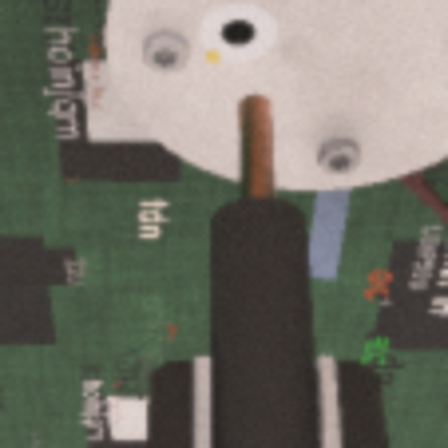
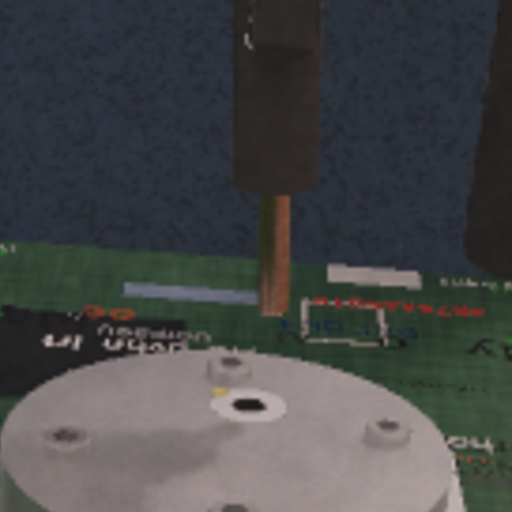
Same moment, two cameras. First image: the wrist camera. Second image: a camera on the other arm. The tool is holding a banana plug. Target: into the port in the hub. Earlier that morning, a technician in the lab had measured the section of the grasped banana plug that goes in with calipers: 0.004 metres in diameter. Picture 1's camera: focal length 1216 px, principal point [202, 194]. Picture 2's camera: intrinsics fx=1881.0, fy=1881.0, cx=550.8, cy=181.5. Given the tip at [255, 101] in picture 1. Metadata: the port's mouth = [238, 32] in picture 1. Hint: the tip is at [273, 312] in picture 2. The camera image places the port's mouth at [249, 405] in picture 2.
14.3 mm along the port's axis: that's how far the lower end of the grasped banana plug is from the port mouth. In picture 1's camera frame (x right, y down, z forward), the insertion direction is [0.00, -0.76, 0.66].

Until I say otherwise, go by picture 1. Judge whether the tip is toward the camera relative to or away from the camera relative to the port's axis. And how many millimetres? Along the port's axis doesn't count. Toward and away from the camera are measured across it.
Toward, 1.7 mm
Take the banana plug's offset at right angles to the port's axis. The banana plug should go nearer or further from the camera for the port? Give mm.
Further, 1.7 mm.
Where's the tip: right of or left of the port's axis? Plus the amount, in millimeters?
Right, 1.8 mm
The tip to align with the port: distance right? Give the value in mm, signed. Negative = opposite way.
-1.8
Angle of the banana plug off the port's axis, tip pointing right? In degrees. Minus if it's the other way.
0
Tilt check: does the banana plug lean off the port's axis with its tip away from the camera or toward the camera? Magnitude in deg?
Toward, 4°
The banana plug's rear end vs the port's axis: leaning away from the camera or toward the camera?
Away
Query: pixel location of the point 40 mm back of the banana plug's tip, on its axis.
[263, 406]
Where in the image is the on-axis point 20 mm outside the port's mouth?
[241, 146]
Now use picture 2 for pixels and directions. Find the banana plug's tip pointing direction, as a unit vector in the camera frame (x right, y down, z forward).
[-0.06, 0.94, 0.32]
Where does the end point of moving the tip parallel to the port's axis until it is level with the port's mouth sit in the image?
[263, 412]
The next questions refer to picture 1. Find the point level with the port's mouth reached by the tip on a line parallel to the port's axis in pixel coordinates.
[252, 21]
